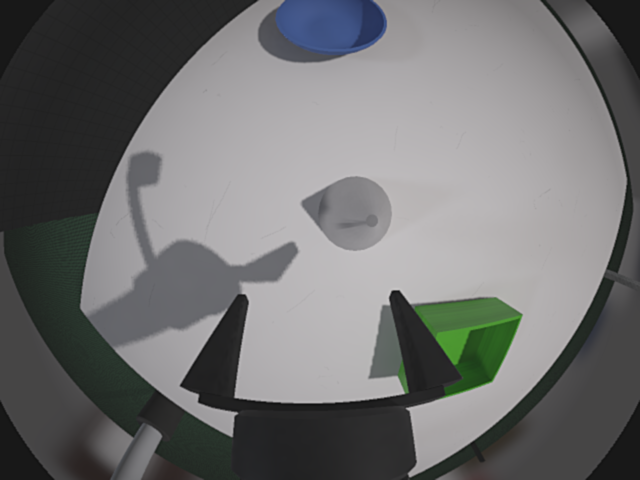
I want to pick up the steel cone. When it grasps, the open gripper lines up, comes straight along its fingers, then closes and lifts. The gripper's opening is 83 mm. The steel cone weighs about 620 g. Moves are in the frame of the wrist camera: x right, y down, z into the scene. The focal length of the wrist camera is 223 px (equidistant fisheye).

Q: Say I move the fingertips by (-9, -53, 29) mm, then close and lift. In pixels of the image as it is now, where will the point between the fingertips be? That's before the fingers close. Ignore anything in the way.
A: (305, 210)

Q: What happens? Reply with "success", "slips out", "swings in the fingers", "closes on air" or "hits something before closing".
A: hits something before closing

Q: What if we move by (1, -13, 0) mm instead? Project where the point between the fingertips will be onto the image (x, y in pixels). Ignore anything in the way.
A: (321, 274)

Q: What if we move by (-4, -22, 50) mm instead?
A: (313, 253)
